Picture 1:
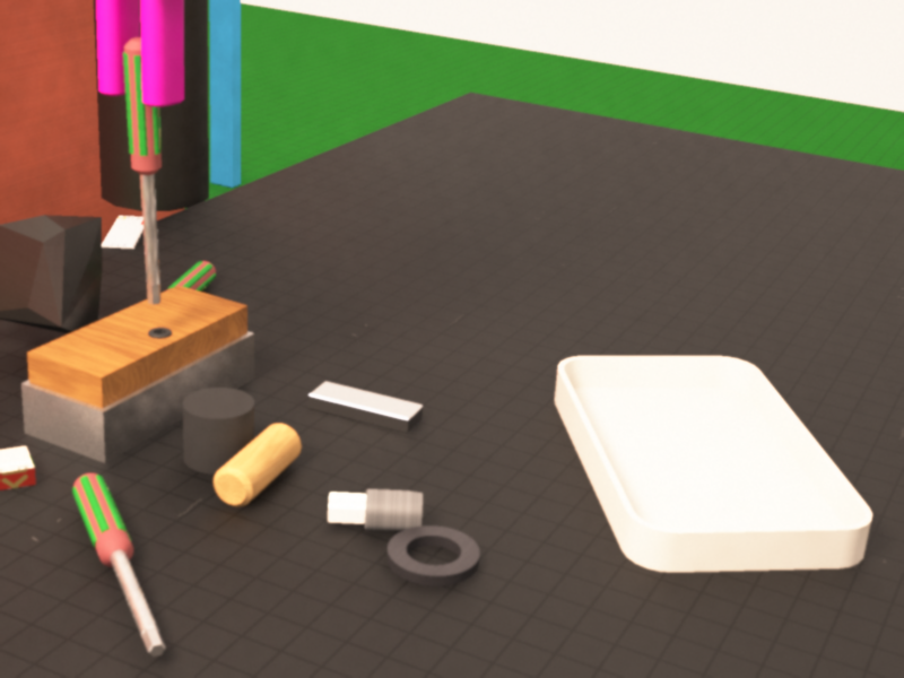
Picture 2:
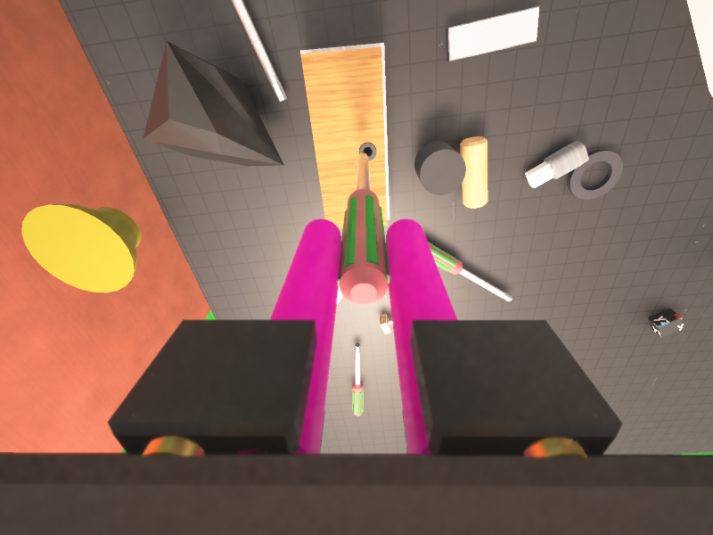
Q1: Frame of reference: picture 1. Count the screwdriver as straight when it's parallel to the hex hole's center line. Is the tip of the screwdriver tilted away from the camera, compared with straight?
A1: Yes
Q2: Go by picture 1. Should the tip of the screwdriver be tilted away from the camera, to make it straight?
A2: No
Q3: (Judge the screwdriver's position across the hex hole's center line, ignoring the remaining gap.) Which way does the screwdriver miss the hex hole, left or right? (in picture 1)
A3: left
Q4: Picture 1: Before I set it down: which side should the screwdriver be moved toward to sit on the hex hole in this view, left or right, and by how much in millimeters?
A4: Right, 2.1 millimeters
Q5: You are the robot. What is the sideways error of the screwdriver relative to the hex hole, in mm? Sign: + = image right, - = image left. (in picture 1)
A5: -2.1 mm
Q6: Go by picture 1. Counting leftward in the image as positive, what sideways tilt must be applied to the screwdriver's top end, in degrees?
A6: -2°
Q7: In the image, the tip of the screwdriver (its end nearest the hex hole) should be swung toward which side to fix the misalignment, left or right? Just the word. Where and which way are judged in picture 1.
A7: left
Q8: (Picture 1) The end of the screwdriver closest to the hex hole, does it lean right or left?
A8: It leans right.
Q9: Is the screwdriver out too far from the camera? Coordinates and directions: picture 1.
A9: Yes
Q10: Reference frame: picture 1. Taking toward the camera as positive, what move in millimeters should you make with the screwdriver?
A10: 1.9 mm
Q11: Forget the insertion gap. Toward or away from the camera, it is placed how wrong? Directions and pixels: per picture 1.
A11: Too far away from the camera
